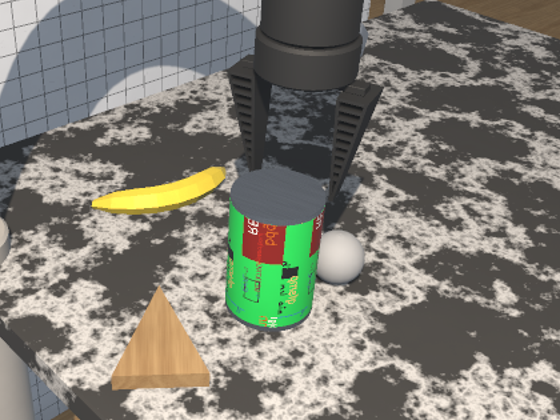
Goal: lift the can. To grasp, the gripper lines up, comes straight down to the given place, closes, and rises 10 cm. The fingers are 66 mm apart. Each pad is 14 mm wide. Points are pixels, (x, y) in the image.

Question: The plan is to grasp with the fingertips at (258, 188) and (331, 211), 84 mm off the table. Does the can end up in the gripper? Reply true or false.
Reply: false
